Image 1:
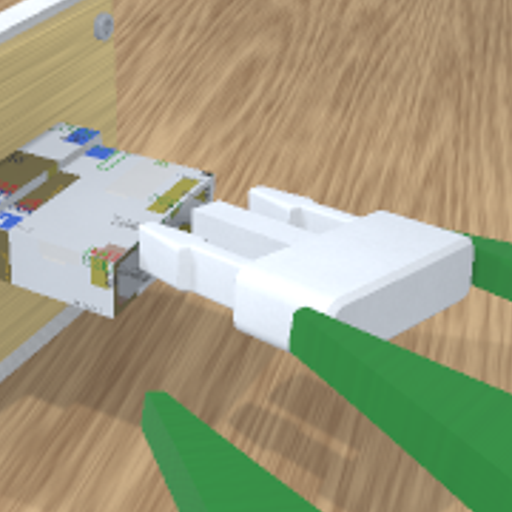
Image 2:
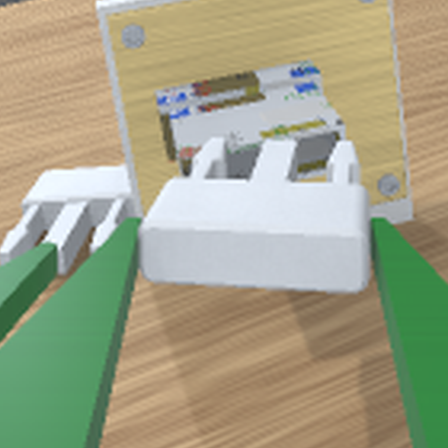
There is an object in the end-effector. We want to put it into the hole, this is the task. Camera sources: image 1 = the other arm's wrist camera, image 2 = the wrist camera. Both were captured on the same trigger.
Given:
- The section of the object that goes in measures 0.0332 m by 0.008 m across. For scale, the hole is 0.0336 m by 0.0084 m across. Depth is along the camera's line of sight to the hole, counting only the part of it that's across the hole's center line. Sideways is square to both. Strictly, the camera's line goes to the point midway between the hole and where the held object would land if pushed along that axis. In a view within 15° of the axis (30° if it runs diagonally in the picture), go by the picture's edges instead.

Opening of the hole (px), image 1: (167, 242)
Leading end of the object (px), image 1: (203, 225)
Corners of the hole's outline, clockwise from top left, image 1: (117, 265), (211, 182), (210, 222), (117, 308)
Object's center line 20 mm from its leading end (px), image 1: (287, 257)
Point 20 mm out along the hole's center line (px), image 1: (268, 271)
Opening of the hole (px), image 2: (267, 163)
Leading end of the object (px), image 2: (281, 157)
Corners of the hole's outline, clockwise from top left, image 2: (187, 162), (339, 130), (343, 164), (193, 198)
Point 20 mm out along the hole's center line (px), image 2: (288, 208)
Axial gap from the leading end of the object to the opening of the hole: 6 mm
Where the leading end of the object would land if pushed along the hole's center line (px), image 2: (275, 145)
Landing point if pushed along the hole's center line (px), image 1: (174, 218)
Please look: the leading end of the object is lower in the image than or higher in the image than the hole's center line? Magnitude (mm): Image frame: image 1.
4 mm higher
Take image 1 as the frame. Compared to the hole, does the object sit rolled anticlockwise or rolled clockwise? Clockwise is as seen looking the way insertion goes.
Clockwise
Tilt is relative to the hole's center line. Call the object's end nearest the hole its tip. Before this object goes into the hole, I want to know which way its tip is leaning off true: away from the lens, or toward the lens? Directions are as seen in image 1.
Away from the lens
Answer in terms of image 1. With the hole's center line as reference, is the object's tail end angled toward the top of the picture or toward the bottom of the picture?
Down
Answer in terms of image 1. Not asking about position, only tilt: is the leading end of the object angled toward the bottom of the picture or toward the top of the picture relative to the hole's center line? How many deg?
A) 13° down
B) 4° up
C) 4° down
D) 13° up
B
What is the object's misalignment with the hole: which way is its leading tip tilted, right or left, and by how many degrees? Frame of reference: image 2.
Right, 15 degrees
